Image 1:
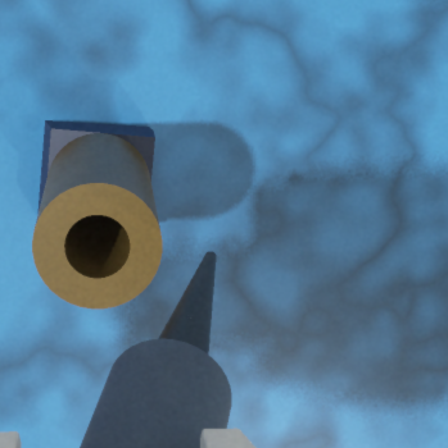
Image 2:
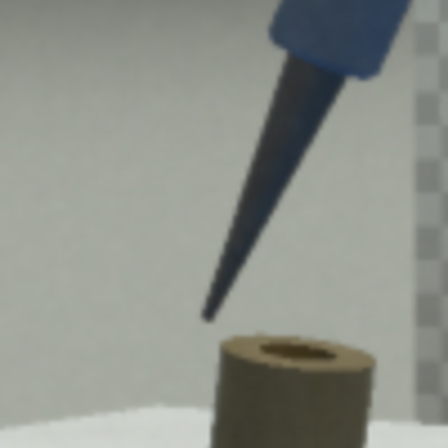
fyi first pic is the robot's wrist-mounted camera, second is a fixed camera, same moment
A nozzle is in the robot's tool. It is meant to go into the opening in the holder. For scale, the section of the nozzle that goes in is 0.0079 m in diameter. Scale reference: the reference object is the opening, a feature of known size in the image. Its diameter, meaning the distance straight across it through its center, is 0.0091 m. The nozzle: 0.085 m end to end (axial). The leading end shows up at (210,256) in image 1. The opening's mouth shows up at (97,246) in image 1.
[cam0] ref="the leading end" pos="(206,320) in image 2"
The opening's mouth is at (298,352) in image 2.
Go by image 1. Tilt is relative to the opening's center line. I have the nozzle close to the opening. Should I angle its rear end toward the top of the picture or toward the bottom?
Top
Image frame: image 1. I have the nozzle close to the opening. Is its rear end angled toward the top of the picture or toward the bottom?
Bottom
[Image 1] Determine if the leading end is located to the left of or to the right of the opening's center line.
right
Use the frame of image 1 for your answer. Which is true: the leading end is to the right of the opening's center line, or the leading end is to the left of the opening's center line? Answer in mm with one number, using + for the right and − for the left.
15.7
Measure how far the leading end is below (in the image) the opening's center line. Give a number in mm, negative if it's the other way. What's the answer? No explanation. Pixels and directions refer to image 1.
1.3
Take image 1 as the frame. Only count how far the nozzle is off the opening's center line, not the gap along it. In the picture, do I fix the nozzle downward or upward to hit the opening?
Fix it upward in the picture.
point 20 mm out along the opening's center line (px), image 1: (96,287)
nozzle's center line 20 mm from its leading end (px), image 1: (189,327)
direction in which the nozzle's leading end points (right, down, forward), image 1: [0.20, -0.37, 0.91]
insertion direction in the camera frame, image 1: [-0.01, -0.18, 0.98]
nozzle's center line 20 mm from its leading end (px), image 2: (271,169)
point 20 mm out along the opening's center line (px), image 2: (317,185)
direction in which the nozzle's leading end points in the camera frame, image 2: [-0.34, 0.91, 0.25]
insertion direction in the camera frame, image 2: [-0.06, 0.98, 0.20]
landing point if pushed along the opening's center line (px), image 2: (205,323)
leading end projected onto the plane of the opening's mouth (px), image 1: (210,255)
